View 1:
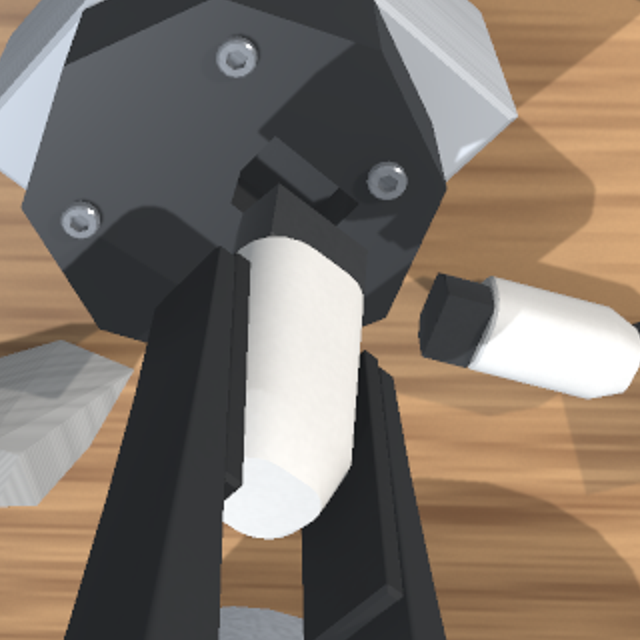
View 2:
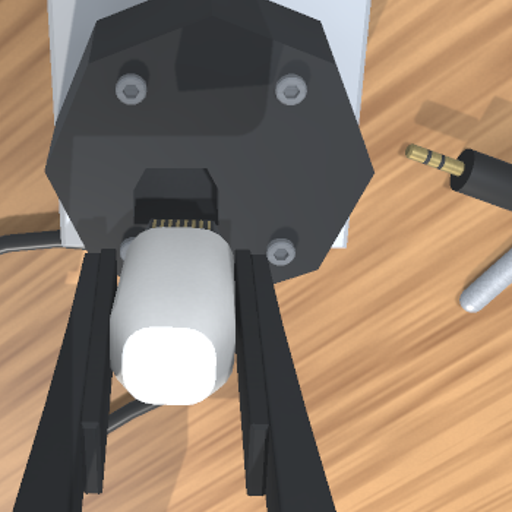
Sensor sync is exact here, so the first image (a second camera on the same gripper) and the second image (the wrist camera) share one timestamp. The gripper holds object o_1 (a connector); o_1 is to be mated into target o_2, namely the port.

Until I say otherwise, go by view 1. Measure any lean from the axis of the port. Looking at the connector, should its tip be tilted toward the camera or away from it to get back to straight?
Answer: away
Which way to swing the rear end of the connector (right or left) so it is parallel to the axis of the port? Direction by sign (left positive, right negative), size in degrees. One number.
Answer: -6
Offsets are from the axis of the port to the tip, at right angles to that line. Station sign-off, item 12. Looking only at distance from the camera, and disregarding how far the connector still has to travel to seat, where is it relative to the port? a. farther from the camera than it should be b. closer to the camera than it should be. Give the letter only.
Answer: b
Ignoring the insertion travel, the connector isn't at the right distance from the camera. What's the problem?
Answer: It's too close to the camera.
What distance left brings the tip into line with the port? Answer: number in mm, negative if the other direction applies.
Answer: 0.6
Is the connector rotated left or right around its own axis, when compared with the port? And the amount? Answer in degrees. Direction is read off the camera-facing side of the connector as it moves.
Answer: 0°
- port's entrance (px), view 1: (288, 198)
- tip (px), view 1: (294, 239)
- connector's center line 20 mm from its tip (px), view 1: (277, 358)
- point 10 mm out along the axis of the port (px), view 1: (289, 237)
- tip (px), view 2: (182, 250)
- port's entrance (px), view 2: (176, 197)
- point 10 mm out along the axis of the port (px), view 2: (176, 227)
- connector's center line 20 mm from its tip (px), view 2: (176, 302)
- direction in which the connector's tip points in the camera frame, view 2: [0.07, -0.29, 0.95]
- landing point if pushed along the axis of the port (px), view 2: (181, 206)
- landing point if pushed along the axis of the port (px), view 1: (293, 184)
